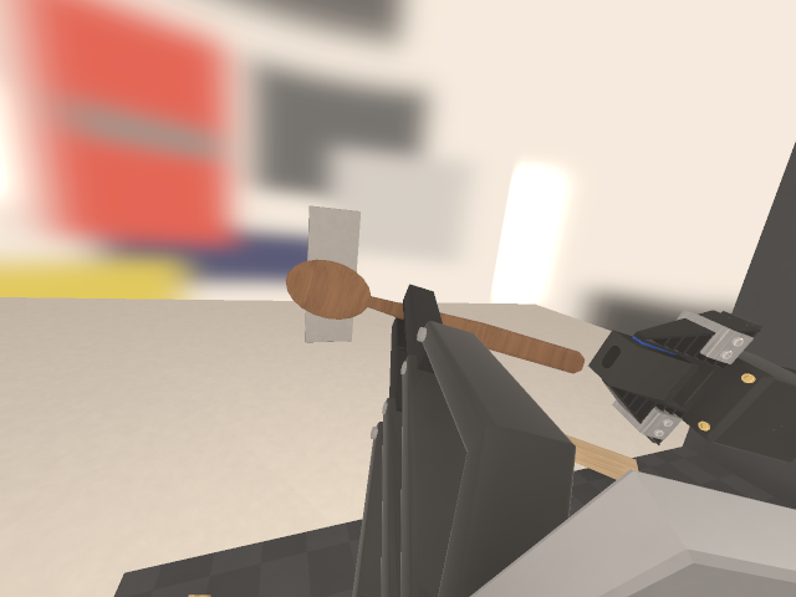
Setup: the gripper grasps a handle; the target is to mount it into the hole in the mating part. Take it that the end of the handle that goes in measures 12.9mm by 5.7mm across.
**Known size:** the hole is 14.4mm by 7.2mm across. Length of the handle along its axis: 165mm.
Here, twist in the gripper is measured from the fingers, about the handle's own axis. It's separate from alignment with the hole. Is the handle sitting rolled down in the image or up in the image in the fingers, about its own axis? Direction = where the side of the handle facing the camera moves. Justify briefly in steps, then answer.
Across its leading end, its midline runs from (579, 370) to (583, 357)
Square in the fingers, that would run from (577, 369) to (585, 359)
So it's rolled about 29° up in the image
So: Up

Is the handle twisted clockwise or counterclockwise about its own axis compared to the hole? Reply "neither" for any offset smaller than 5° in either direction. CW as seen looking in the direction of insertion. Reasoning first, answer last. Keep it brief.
Across its leading end, its midline runs from (579, 370) to (583, 357)
Matched to the hole, that would run from (577, 369) to (584, 358)
So it's rolled about 21° counterclockwise
So: Counterclockwise

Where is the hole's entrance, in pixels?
(610, 357)

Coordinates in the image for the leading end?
(581, 364)

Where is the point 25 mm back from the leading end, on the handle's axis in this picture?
(542, 352)

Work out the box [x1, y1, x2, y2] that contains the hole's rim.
[601, 345, 620, 368]

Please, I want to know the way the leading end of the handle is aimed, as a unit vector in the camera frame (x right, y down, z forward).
[0.95, 0.28, 0.15]

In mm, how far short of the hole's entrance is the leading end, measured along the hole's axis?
16.8 mm

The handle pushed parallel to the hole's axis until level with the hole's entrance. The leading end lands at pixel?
(606, 371)

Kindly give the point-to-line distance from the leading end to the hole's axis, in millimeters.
8.7
